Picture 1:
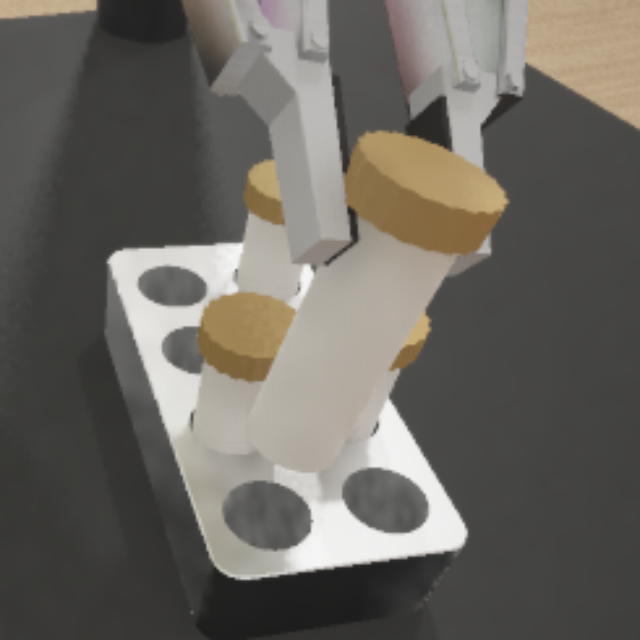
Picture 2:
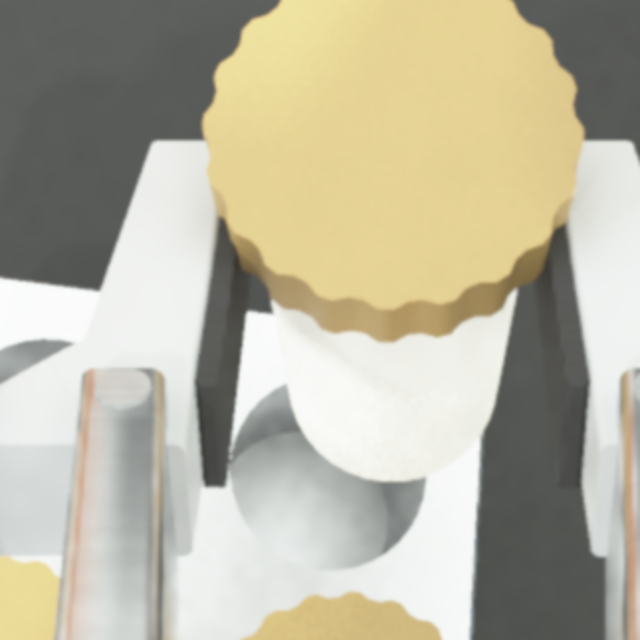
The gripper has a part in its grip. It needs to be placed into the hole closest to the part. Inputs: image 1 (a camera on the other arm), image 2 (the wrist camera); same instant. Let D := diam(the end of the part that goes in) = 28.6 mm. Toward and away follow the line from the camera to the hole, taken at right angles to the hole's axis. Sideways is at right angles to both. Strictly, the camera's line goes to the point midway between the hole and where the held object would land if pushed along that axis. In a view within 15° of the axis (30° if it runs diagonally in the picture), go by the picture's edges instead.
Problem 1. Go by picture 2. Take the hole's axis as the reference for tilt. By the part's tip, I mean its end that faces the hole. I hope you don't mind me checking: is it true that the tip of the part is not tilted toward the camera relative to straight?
Yes

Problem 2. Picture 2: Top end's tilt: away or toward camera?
toward

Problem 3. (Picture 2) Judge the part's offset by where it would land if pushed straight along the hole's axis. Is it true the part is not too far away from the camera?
No

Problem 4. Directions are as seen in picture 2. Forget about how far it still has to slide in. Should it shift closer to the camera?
Yes

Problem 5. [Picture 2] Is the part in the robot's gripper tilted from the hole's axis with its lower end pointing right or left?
Right

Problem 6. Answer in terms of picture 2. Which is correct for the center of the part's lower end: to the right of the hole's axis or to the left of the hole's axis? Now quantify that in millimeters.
1.3 mm right

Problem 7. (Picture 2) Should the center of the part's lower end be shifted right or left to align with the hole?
Left
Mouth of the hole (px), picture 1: (267, 514)
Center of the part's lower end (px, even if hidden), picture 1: (289, 441)
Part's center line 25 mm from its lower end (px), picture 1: (325, 373)
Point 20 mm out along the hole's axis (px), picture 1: (281, 474)
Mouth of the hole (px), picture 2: (329, 470)
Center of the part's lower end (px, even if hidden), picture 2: (392, 381)
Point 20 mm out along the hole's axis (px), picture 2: (348, 437)
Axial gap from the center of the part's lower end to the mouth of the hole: 38.4 mm
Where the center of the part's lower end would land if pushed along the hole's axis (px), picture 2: (350, 450)
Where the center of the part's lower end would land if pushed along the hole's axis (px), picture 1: (262, 523)

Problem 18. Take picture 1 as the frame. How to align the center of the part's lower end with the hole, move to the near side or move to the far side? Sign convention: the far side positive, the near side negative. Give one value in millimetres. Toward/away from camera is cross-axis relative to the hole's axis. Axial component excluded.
+4.6
